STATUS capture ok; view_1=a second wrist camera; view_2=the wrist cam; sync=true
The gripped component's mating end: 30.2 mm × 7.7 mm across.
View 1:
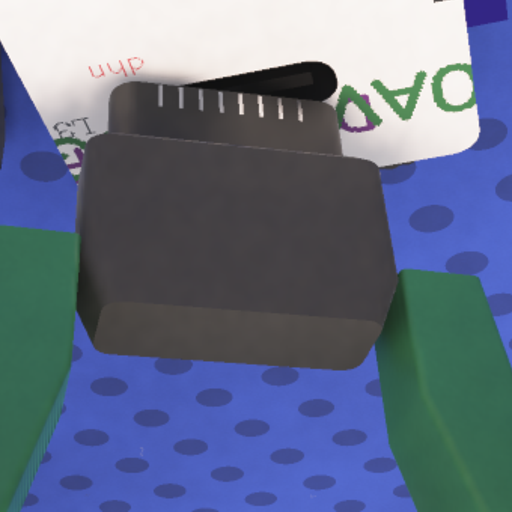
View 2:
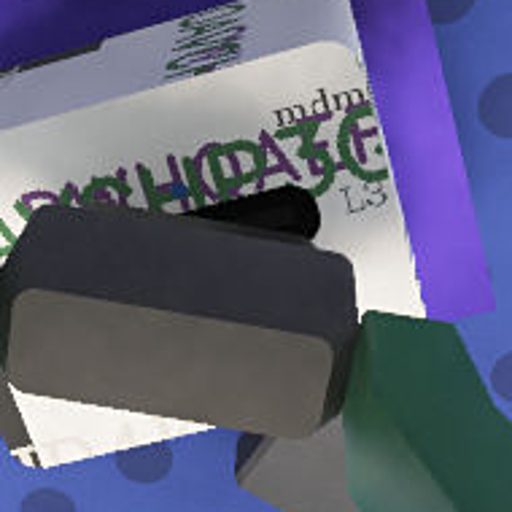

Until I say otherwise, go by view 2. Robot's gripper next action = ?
Swing the gripped component's tail end 2° away from the camera, pivoting on its leading end. Roll it 26° counterclockwise, as seen from its tail end. Then slide it straight in.
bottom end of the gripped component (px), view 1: (223, 109)
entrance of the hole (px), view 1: (222, 99)
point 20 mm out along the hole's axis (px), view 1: (227, 220)
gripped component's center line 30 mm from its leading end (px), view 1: (235, 310)
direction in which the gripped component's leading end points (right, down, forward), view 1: [-0.03, -0.73, 0.68]
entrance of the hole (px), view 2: (196, 241)
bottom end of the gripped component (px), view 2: (194, 247)
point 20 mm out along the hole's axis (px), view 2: (184, 311)
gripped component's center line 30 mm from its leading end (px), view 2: (171, 351)
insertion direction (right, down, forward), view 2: [0.04, -0.44, 0.90]
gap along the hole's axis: 2 mm
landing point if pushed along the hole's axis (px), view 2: (195, 241)
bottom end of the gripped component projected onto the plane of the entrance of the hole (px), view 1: (223, 99)
